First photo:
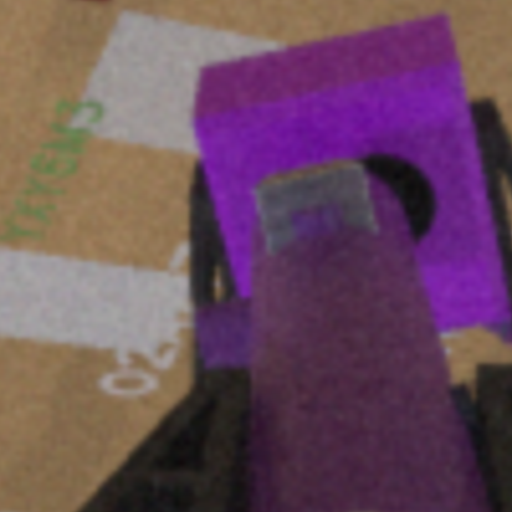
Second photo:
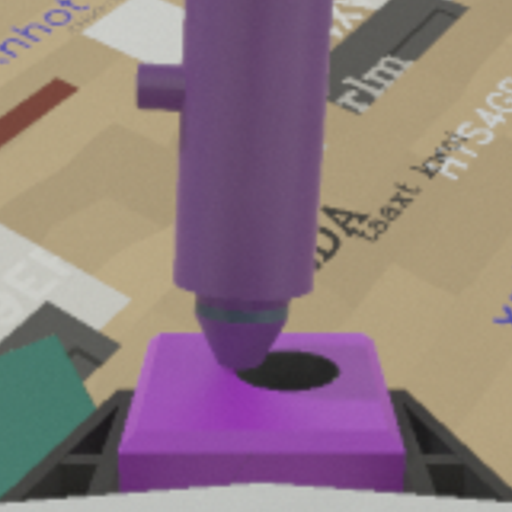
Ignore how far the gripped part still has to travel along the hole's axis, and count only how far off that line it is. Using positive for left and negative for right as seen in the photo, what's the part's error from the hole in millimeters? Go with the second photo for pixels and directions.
+4.8 mm
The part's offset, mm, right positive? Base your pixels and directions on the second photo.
-4.8 mm
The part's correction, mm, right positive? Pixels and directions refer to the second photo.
4.8 mm
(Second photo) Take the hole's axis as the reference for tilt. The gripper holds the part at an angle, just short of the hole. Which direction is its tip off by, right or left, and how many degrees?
Left, 3.3 degrees
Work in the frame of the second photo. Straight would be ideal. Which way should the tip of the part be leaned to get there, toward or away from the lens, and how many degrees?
Away from the lens, 6.0°
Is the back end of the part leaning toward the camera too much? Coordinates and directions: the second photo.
No
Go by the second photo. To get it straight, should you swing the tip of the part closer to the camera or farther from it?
farther
